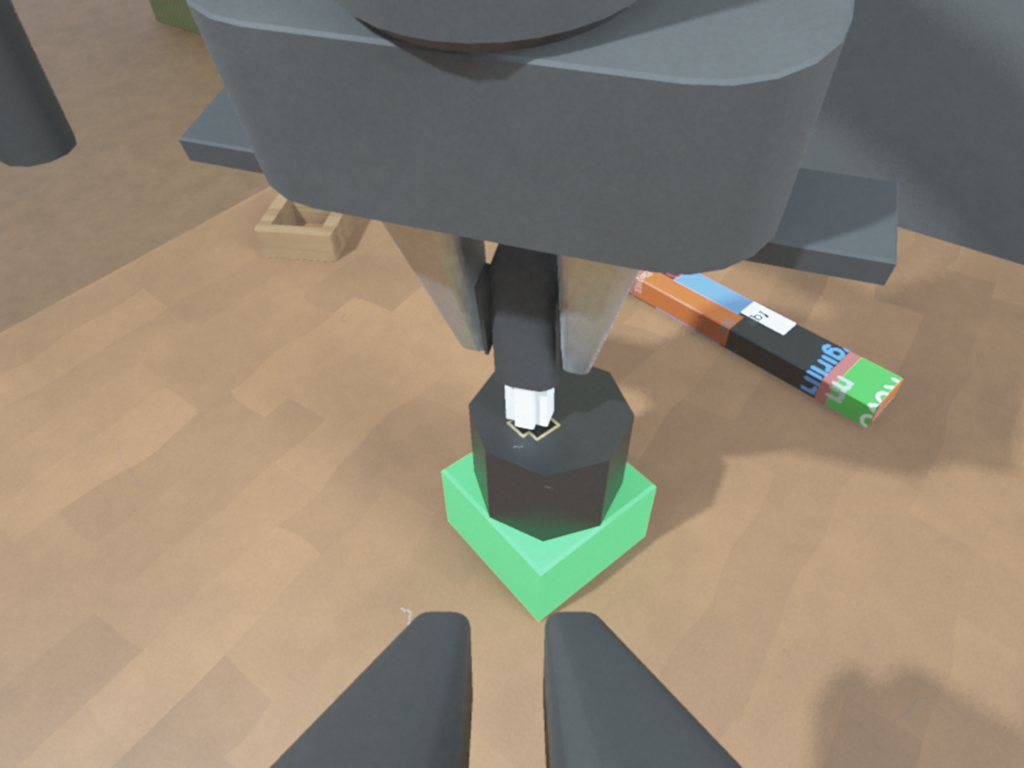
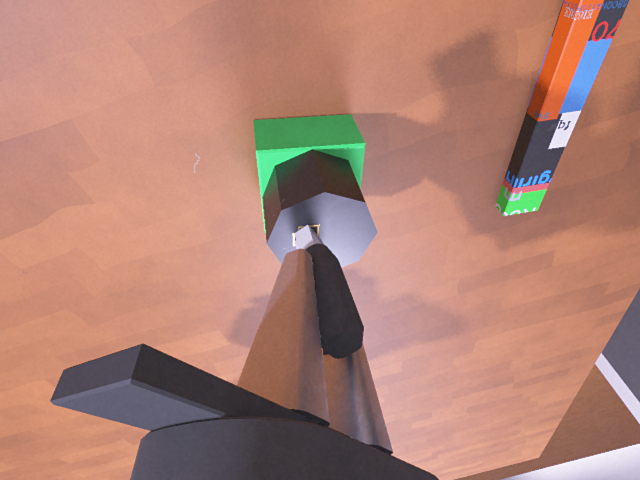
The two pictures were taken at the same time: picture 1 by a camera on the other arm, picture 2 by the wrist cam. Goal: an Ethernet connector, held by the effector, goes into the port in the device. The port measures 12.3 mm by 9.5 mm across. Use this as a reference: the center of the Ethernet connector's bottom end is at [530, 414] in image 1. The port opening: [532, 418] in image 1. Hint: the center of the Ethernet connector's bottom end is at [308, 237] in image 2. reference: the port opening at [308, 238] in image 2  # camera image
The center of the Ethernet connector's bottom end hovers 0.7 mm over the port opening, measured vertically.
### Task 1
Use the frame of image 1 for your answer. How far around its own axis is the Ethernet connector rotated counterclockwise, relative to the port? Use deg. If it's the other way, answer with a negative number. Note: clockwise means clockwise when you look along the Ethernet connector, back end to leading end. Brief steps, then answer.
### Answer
Across its leading end, its midline runs from [510, 411] to [550, 418]
Matched to the port, that would run from [516, 404] to [544, 425]
So it's rolled about 33° counterclockwise
So: 33
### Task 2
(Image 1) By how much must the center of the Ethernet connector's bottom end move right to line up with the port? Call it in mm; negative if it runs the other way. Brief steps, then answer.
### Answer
Leading end at [530, 414], port at [532, 418]
Gap along the axis ≈ 0.7 mm
Pushed straight in, it lands at [530, 416]
Its miss has a component of 2.4 px left
Scale that way ≈ 3.59 px/mm
Offset = 2.4 / 3.59 = 0.7 mm
So: 0.7
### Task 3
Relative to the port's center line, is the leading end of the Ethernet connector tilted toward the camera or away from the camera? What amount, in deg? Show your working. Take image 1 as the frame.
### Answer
If it were straight, the Ethernet connector would be seen about 42° from end-on
It's seen about 47° from end-on
Its back end leans 47 - 42 = 5° away from the camera, so its leading end points toward the camera
So: Toward, 5 degrees
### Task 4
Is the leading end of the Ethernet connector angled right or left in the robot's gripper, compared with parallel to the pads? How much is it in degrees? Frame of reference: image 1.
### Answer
Right, 4 degrees
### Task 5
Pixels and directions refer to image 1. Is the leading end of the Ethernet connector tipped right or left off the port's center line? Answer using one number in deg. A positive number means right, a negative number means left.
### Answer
1
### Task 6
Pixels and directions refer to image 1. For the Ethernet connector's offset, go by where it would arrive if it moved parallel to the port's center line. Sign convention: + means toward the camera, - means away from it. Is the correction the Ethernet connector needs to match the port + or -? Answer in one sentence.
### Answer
The correction is +.
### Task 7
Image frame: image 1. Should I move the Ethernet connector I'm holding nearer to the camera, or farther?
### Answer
I should move it nearer.
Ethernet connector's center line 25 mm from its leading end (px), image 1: [528, 342]
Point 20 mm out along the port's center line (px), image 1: [533, 367]
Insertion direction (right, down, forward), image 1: [0.01, 0.70, 0.71]
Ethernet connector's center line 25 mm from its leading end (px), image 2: [321, 279]
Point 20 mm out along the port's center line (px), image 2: [316, 274]
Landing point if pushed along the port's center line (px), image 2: [308, 236]
